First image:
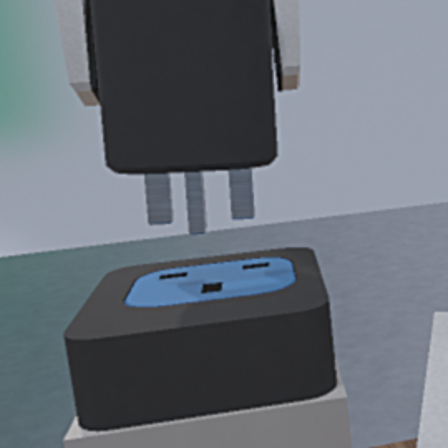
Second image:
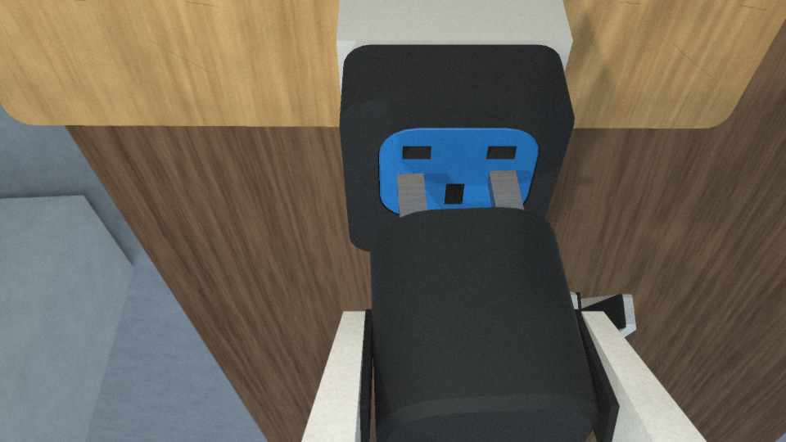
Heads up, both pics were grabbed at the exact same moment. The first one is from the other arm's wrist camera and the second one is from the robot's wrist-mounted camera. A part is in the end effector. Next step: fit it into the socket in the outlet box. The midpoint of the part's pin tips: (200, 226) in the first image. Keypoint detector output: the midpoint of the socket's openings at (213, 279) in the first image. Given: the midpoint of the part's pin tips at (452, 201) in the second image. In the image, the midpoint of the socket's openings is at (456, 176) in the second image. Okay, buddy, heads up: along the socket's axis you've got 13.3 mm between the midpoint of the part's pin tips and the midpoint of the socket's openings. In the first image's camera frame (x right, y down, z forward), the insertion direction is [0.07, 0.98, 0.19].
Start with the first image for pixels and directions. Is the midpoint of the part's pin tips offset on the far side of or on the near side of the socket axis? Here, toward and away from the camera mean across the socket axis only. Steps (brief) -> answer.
The first image: tip at (200, 226), socket at (213, 279)
The second image: tip at (452, 201), socket at (456, 176)
Let g be the gap along the axis, d the offset away from the first image's camera, and s the offset to the right in the first image
s ≈ -1.6 mm
In the first image it looks 14.3 mm out along the axis: 0.97 g + 0.25 d = 14.3
In the second image it looks 6.2 mm out along the axis: 0.76 g - 0.65 d + 0.03 s = 6.2
Solving: g = 13.2 mm, d = 5.9 mm
=> Far side
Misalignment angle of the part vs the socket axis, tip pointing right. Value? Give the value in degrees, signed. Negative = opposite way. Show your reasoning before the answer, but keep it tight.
Tip at (200, 226)
50 mm back along its center line: (186, 33)
If it were straight, that would be at (175, 34)
The difference has a component of 10.2 px right
At about 4.09 px/mm, that's 10.2 / 4.09 = 2.5 mm
Its tail end leans asin(2.5 / 50) = 3° that way, so its tip points left
=> -3
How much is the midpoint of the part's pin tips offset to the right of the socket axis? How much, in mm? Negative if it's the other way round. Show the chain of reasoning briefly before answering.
Tip at (200, 226), socket at (213, 279)
Gap along the axis ≈ 13.3 mm
Pushed straight in, it lands at (206, 275)
Its miss has a component of 6.3 px left
Scale that way ≈ 3.92 px/mm
Offset = 6.3 / 3.92 = 1.6 mm
=> -1.6
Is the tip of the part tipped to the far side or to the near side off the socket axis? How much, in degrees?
1 degree to the near side
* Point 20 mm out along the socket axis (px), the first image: (204, 204)
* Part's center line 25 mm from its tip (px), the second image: (464, 285)
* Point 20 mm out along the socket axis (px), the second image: (460, 236)
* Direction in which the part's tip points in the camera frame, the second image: [-0.05, -0.78, 0.62]
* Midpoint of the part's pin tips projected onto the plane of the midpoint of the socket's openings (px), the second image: (450, 162)
